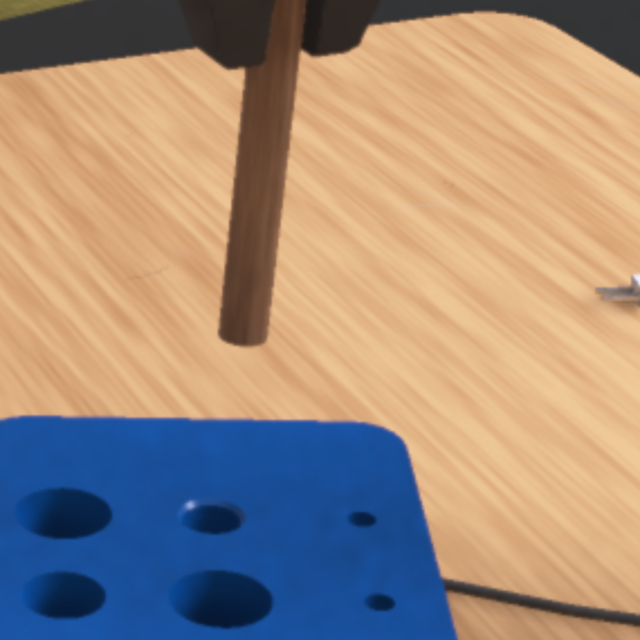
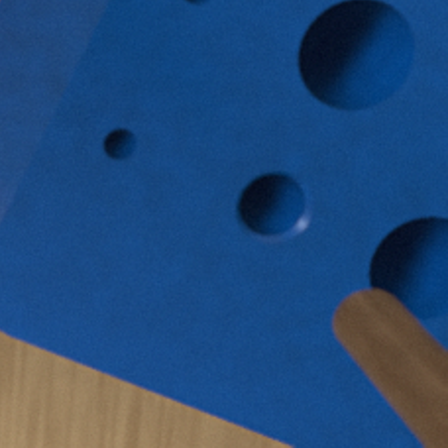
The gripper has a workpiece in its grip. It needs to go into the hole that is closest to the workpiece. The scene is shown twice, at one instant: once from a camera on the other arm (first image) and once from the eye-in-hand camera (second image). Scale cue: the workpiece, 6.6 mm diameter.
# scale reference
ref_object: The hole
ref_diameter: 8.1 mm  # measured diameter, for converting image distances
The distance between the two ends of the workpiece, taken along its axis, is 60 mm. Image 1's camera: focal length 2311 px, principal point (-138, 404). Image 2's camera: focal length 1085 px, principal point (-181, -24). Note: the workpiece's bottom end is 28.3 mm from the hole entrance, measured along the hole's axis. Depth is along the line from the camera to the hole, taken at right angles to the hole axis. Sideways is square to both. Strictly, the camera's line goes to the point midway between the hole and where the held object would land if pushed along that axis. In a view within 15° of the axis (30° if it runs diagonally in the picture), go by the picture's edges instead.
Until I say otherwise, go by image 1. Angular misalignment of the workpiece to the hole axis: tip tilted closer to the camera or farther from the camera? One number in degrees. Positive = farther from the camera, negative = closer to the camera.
-1.2
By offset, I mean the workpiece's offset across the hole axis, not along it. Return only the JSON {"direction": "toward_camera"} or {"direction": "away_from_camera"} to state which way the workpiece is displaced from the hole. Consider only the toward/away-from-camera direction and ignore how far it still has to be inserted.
{"direction": "away_from_camera"}
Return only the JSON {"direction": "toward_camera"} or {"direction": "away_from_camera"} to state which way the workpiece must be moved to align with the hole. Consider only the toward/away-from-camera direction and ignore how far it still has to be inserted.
{"direction": "toward_camera"}
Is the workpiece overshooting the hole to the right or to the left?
right
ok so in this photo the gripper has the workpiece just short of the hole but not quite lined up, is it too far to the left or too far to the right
too far to the right
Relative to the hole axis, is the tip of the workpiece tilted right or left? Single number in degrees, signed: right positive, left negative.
-2.2
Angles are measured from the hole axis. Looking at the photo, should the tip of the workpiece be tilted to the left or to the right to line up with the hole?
To the right.
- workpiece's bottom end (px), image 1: (242, 335)
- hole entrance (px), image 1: (211, 516)
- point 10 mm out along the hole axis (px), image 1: (215, 454)
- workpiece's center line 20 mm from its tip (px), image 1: (257, 198)
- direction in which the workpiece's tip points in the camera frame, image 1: [-0.02, 0.88, 0.47]
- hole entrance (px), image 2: (274, 207)
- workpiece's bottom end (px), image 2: (368, 321)
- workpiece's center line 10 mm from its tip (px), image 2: (420, 380)
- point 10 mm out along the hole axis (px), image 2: (310, 243)
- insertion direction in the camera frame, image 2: [0.00, -0.20, 0.98]
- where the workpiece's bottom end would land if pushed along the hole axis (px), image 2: (252, 202)
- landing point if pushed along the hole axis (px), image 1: (230, 514)
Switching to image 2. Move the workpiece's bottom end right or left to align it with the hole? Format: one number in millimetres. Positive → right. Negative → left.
1.4
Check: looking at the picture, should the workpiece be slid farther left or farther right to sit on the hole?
Farther right
